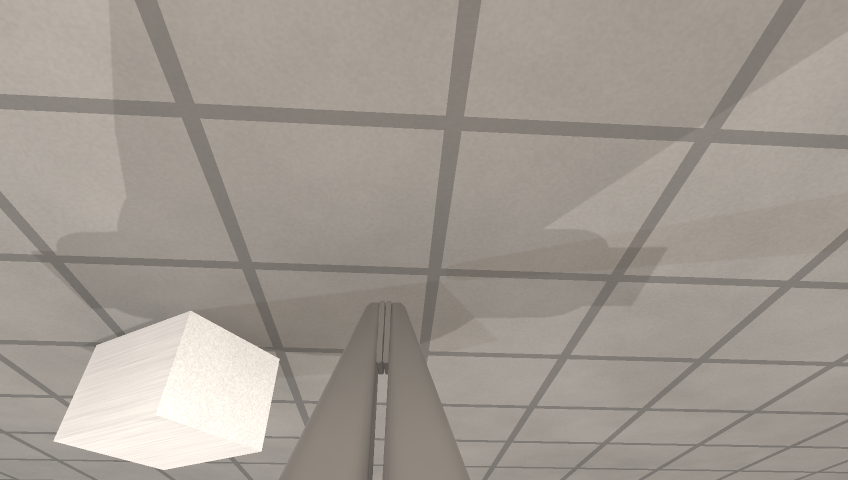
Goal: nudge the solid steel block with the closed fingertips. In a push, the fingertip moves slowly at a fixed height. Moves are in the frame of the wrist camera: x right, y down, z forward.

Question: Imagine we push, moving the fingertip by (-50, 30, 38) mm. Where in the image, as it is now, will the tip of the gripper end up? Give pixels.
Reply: (237, 387)

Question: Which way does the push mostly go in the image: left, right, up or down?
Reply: left

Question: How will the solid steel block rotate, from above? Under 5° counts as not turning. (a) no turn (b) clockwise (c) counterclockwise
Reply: b
